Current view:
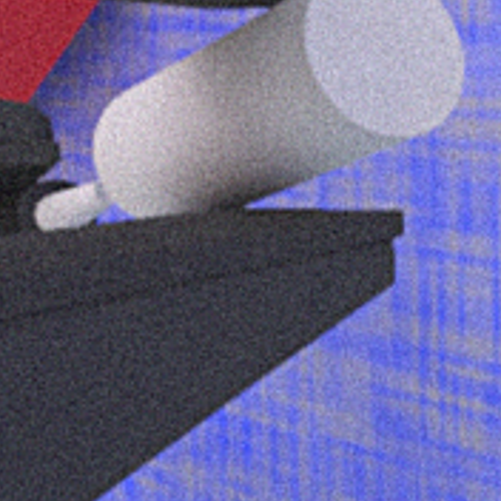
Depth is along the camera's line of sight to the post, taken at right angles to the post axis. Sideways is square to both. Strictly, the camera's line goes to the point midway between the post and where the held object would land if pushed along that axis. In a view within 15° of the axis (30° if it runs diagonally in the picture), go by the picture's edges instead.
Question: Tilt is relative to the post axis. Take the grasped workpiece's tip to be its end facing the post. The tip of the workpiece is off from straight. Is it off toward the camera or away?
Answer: away
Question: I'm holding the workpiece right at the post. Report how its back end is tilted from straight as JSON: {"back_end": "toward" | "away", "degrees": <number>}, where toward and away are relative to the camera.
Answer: {"back_end": "toward", "degrees": 4.8}
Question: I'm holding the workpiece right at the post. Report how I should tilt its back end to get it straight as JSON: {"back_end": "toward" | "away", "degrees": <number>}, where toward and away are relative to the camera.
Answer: {"back_end": "away", "degrees": 4.8}
